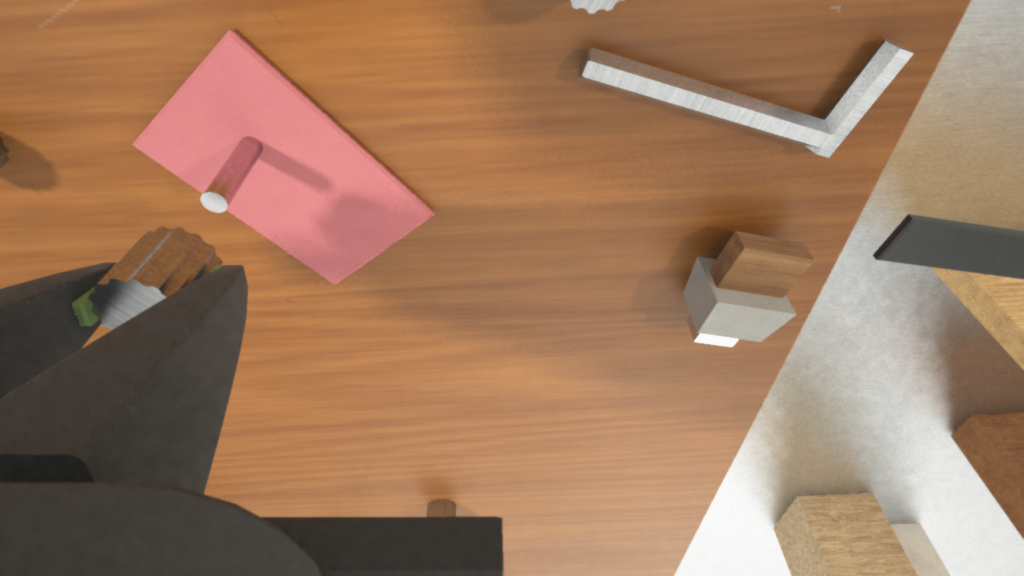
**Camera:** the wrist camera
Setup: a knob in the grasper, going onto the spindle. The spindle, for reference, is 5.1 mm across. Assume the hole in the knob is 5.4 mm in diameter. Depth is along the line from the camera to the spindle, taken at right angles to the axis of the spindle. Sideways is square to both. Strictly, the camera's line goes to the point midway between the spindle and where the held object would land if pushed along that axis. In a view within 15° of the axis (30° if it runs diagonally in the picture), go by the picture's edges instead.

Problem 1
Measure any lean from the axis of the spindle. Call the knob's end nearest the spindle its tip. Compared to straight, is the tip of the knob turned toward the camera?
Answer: No
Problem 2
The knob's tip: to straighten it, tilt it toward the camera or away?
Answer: Toward, by 5°.
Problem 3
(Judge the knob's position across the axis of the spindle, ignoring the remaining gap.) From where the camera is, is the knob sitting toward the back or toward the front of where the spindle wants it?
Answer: back
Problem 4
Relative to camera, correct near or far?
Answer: Near
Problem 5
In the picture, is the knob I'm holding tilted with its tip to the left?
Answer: No
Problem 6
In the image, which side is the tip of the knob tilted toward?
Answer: Right
